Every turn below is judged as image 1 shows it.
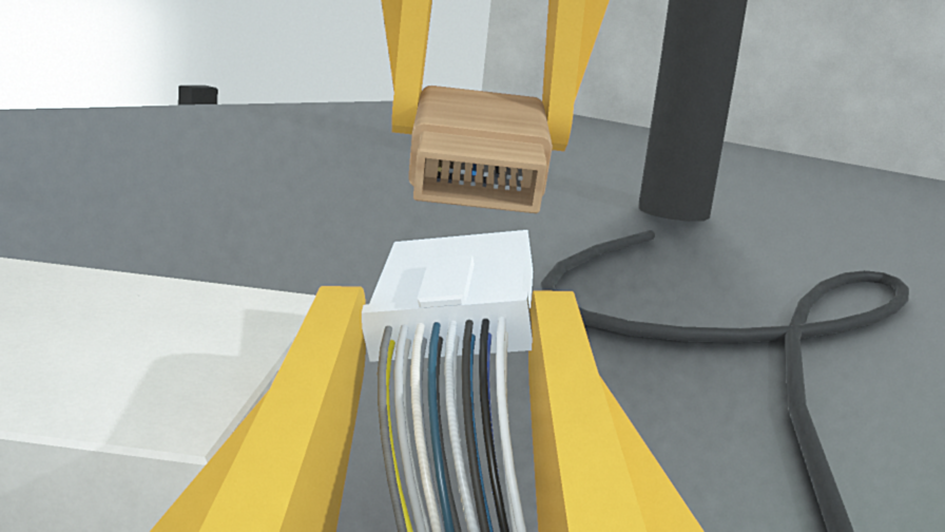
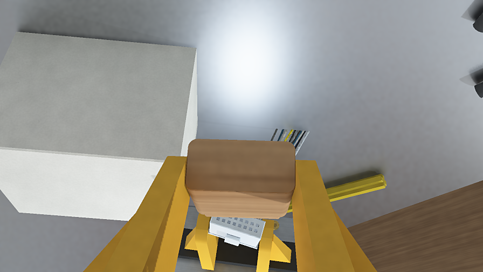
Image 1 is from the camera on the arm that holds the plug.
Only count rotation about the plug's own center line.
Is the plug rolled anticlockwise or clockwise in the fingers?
Anticlockwise
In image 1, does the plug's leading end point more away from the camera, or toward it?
Away
